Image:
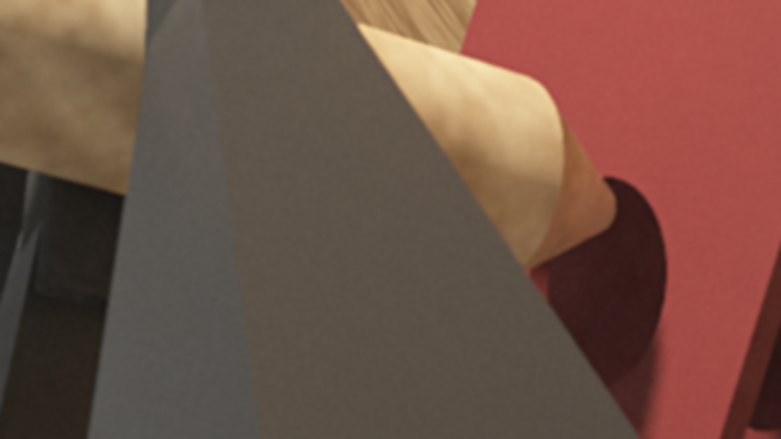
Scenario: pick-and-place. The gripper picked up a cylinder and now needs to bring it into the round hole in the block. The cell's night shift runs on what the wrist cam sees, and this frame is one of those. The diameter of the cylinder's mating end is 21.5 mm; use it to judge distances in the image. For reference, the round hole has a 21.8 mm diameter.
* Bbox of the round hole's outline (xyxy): [528, 176, 667, 390]
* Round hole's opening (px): (592, 279)
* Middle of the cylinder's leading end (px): (601, 209)
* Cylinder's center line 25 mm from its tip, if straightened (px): (390, 148)

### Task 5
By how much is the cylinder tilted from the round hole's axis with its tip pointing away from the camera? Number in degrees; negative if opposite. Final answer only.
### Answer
0.0
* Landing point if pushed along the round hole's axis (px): (612, 213)

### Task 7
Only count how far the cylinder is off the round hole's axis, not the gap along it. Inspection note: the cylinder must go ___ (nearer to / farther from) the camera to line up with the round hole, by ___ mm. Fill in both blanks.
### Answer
Farther from, 0.9 mm

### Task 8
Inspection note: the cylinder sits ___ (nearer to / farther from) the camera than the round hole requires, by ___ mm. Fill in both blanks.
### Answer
Nearer to, 0.9 mm
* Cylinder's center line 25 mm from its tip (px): (390, 148)
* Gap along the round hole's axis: 1.4 mm
